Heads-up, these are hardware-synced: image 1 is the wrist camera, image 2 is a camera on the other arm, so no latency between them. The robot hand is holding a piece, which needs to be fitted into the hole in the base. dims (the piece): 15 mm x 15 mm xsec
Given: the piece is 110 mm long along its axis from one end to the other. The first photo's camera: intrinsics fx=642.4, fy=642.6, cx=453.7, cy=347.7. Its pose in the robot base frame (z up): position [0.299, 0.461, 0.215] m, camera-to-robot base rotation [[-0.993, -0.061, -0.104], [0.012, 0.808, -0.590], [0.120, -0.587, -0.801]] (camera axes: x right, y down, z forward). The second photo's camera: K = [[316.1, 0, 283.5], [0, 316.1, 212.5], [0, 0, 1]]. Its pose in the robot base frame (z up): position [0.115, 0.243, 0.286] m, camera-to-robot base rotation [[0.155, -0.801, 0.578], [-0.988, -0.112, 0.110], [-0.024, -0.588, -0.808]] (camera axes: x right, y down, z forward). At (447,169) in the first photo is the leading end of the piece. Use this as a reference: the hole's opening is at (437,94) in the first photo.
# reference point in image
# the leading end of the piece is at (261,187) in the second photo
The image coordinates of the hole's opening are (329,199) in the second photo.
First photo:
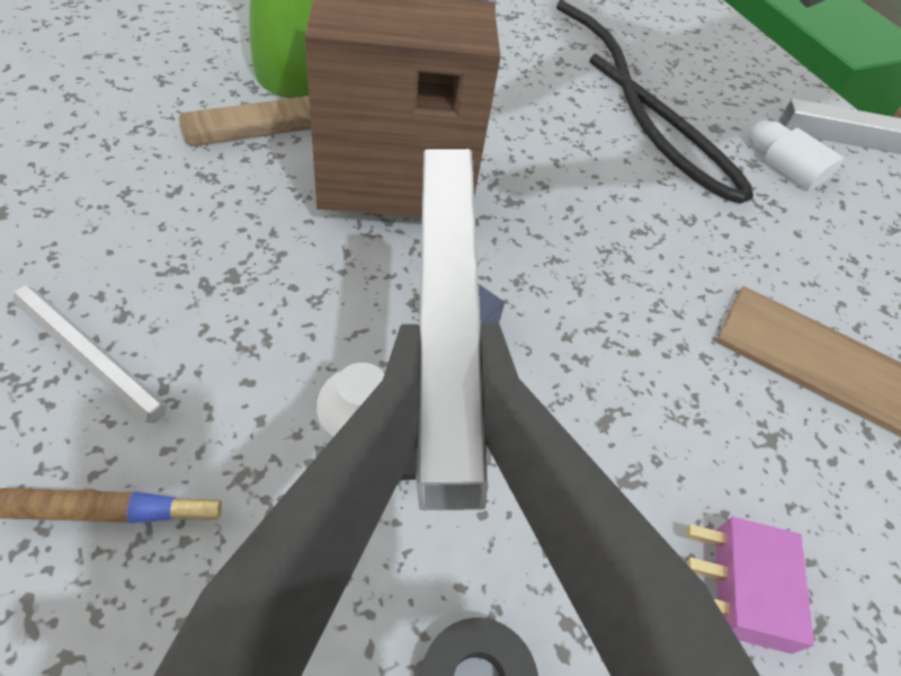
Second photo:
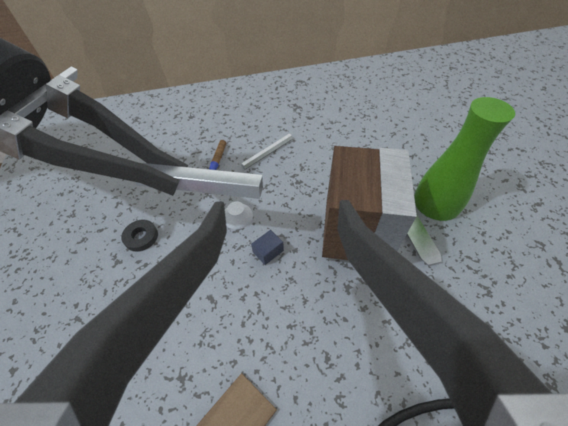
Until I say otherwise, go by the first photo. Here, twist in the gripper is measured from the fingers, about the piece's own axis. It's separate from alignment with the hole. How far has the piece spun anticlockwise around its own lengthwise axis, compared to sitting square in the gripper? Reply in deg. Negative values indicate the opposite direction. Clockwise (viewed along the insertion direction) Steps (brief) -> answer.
Across its tip, its midline runs from (424,169) to (471,169)
Square in the fingers, that would run from (424,169) to (471,169)
So it's rolled about 0°
Final answer: 0
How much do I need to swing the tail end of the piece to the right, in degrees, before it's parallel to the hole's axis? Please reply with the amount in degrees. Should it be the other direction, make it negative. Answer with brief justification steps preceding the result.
Tip at (447,169)
50 mm back along its center line: (449,287)
If it were straight, that would be at (451,288)
The difference has a component of 1.8 px to the left
At about 3.67 px/mm, that's 1.8 / 3.67 = 0.5 mm
Its tail end leans asin(0.5 / 50) = 1° that way, so its tip points to the right
Final answer: 1
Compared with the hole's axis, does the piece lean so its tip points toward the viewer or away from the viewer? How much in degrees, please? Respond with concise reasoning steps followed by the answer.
If it were straight, the piece would be seen about 38° from end-on
It's seen about 38° from end-on
Its tail end leans 38 - 38 = 0°
Final answer: 0°
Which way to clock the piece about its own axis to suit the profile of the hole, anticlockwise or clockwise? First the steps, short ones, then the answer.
Across its tip, its midline runs from (424,169) to (471,169)
Matched to the hole, that would run from (424,167) to (471,171)
So it's rolled about 7° anticlockwise
Final answer: clockwise
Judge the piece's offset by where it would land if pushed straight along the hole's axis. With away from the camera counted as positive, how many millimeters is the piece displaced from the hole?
-10.4 mm
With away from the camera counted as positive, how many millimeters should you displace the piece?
10.4 mm
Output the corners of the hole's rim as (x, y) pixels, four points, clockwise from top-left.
(418,73), (459,77), (454,114), (415,110)
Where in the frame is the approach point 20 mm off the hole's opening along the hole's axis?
(437,126)
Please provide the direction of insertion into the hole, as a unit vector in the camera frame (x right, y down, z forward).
[-0.02, -0.81, 0.59]
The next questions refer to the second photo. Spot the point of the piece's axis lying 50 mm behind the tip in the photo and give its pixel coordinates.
(203,181)
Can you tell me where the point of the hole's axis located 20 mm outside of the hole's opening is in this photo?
(305,197)
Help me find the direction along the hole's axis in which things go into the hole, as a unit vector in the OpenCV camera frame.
[0.99, 0.10, -0.10]
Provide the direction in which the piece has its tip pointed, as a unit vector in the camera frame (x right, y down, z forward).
[0.99, 0.11, -0.11]
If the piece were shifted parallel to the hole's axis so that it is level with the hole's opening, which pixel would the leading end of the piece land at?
(330,193)
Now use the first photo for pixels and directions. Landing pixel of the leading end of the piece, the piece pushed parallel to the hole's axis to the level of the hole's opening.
(444,69)
